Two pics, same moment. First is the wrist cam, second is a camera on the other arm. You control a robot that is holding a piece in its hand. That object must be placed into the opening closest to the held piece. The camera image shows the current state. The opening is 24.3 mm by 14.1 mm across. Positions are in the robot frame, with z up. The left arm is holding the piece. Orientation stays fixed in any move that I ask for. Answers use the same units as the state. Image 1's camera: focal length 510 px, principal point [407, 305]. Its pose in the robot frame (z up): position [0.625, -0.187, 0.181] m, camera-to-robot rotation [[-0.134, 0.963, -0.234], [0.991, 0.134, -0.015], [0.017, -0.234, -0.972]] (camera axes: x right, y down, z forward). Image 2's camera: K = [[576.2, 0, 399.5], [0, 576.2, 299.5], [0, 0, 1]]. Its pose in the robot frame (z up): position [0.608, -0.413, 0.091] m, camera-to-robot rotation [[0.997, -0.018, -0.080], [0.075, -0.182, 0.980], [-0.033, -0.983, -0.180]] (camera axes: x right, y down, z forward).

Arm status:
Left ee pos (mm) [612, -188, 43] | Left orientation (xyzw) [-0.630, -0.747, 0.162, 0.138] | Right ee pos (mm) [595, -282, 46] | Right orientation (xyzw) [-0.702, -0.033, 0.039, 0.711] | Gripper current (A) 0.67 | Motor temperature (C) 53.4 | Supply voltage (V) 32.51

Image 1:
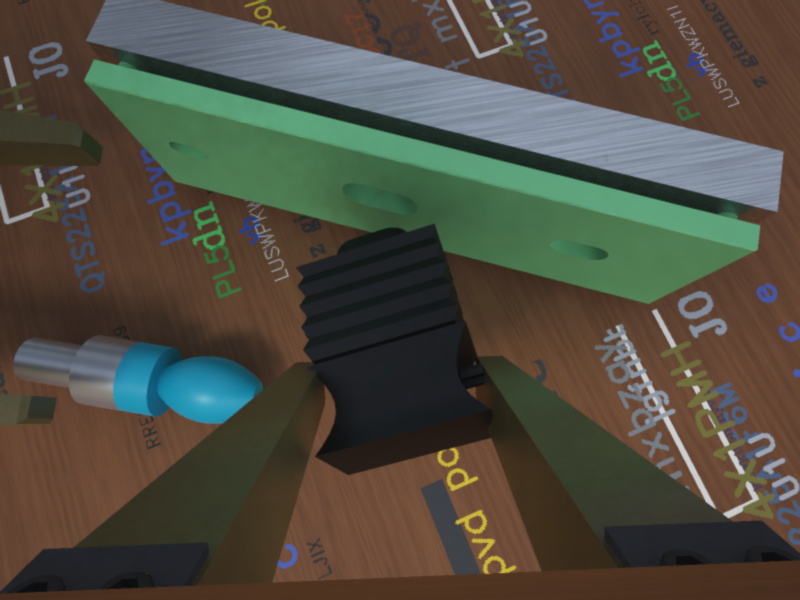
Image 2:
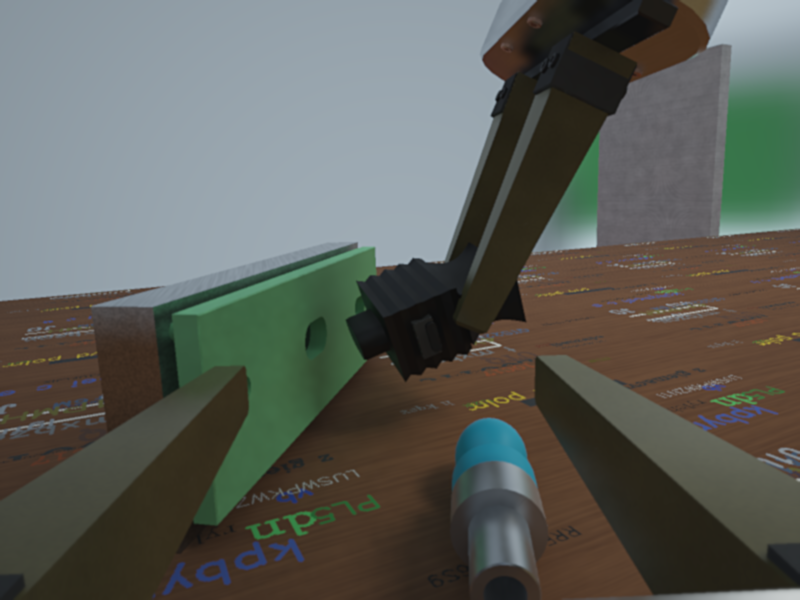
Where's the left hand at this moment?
[612, -188, 43]

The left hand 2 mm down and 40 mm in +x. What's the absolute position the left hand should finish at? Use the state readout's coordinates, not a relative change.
[652, -188, 41]

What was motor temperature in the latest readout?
53.4 C

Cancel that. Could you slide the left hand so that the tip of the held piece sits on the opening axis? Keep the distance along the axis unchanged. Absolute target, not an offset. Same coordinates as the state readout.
[612, -190, 44]
